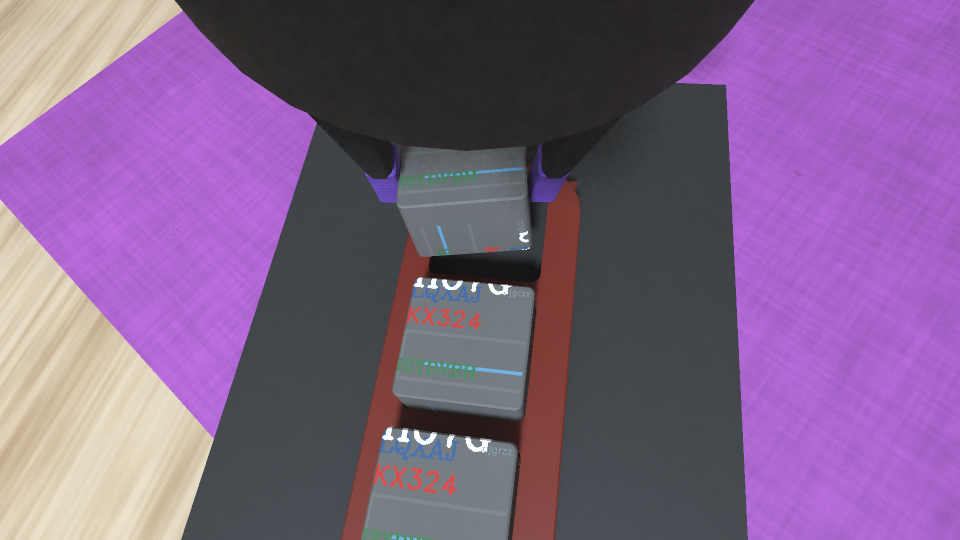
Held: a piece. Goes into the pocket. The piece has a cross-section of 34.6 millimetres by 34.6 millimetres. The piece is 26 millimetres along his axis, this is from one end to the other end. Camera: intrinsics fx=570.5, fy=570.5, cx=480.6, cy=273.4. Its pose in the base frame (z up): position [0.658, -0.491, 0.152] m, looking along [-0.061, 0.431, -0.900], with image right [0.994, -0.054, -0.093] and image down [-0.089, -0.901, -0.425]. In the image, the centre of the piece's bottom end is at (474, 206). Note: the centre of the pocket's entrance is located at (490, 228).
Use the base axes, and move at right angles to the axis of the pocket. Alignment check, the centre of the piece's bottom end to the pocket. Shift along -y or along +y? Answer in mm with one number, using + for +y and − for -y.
-3.6
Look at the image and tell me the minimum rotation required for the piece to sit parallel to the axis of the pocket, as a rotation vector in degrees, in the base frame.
[3, 2, 0]
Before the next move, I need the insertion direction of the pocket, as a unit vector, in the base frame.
[0.00, 0.00, -1.00]
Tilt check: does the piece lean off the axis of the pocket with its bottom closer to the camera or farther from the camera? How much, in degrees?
closer, 3°
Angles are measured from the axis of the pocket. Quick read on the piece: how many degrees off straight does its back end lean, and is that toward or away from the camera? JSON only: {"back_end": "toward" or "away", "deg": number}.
{"back_end": "away", "deg": 3}
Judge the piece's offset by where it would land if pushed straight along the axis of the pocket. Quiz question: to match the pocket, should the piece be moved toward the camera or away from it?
Toward it
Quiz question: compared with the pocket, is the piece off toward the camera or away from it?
Away from it
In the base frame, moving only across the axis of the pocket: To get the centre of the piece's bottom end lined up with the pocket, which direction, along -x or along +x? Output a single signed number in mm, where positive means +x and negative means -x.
4.1
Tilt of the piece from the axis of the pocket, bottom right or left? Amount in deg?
right, 1°
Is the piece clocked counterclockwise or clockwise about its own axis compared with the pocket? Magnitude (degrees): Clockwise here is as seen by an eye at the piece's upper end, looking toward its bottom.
counterclockwise, 9°
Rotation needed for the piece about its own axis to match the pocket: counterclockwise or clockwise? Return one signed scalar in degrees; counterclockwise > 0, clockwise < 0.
-9
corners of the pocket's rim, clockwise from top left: (445, 179), (550, 185), (539, 282), (426, 272)
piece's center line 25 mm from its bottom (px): (462, 153)
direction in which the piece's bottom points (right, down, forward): [0.12, 0.47, 0.87]
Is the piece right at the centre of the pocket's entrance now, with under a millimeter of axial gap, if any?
no
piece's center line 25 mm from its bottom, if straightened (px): (464, 157)
